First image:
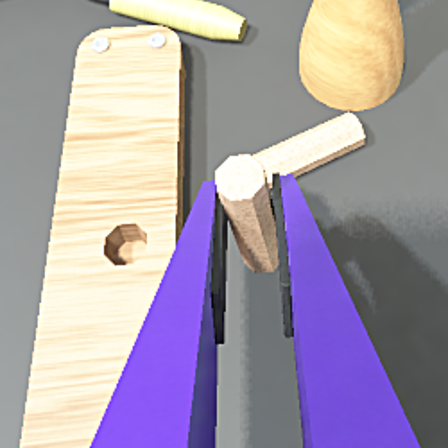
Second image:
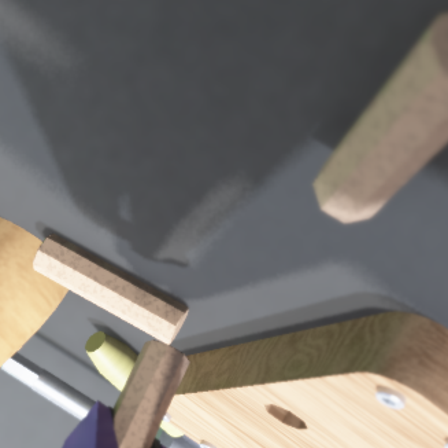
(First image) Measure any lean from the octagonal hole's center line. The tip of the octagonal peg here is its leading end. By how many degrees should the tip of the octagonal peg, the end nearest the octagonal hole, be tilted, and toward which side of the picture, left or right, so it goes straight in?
5° to the left
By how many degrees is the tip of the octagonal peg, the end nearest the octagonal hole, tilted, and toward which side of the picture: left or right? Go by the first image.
5° to the right
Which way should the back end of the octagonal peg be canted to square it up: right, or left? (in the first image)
It should be canted right.
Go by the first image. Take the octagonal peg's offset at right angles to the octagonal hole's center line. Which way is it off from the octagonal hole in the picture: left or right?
Right
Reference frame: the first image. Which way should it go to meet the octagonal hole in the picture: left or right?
Left
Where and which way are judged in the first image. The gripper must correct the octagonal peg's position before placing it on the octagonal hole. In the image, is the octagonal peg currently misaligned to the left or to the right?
To the right
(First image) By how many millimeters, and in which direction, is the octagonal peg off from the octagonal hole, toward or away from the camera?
12.4 mm toward the camera
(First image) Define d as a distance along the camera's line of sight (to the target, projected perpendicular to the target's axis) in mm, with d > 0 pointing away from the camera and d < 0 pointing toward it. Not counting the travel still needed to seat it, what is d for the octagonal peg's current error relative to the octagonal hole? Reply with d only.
-12.4
